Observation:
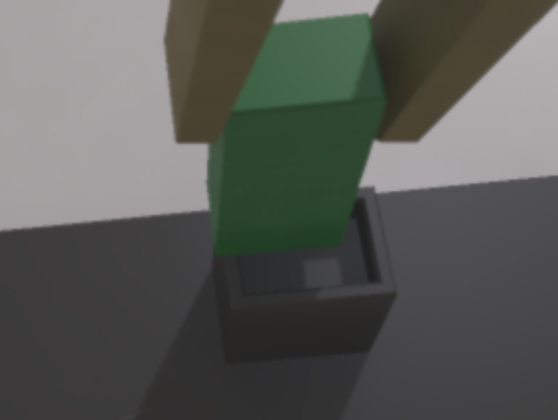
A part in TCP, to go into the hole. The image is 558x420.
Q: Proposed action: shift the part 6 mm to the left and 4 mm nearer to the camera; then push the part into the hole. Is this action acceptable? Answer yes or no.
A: No. That move goes the wrong way. Move the part 6 mm to the right and 4 mm nearer to the camera. Then guide it straight in.
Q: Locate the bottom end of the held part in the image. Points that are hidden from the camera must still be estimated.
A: (271, 215)
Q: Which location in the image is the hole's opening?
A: (304, 245)
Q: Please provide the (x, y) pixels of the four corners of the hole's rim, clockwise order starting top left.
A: (234, 212), (361, 200), (377, 280), (245, 292)
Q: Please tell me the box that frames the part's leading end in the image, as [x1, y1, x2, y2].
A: [209, 176, 335, 254]
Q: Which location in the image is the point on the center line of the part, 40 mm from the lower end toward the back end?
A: (296, 70)
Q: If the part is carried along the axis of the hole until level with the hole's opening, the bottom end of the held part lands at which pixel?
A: (271, 215)
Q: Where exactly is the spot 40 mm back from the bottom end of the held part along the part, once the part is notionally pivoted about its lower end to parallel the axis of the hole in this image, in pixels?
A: (296, 70)
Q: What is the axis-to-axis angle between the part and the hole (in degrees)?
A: 0°
